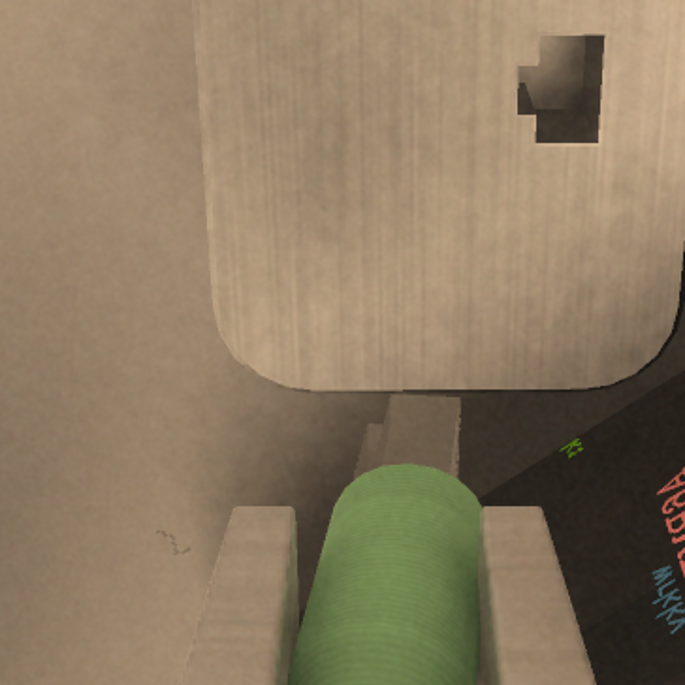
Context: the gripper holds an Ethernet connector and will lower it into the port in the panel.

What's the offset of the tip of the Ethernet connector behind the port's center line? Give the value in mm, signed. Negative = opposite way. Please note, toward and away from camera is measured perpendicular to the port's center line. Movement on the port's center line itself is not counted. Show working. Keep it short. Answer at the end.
Leading end at (424, 448), port at (569, 90)
Gap along the axis ≈ 36.3 mm
Pushed straight in, it lands at (417, 303)
Its miss has a component of 176.3 px away from the viewer
Scale that way ≈ 8.23 px/mm
Offset = 176.3 / 8.23 = 21.4 mm
=> 21.4
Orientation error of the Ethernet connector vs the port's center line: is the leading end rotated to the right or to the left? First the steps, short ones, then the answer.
Leading end at (424, 448)
30 mm back along its center line: (391, 632)
If it were straight, that would be at (433, 633)
The difference has a component of 40.2 px to the left
At about 12.85 px/mm, that's 40.2 / 12.85 = 3.1 mm
Its rear end leans asin(3.1 / 30) = 6° that way, so its leading end points to the right
=> Right
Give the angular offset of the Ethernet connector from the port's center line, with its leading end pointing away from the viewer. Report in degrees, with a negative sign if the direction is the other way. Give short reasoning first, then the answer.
Leading end at (424, 448)
30 mm back along its center line: (391, 632)
If it were straight, that would be at (433, 633)
The difference has a component of 7.6 px toward the viewer
At about 10.7 px/mm, that's 7.6 / 10.7 = 0.7 mm
Its rear end leans asin(0.7 / 30) = 1° that way, so its leading end points away from the viewer
=> 1
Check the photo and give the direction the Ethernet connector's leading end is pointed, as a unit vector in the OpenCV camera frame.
[0.09, -0.44, 0.89]
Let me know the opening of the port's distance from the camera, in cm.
16.0 cm
